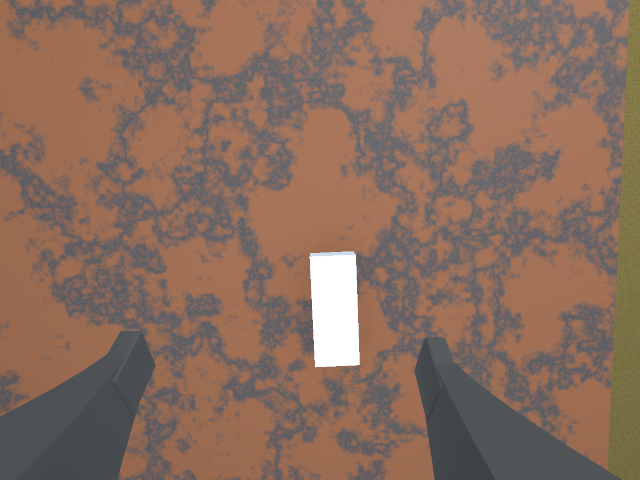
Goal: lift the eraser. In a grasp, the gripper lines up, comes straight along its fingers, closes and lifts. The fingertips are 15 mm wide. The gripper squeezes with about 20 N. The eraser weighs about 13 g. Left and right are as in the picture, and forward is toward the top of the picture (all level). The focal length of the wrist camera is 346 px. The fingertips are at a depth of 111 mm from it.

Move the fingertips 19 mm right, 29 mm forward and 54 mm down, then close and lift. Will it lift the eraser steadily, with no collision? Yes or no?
No
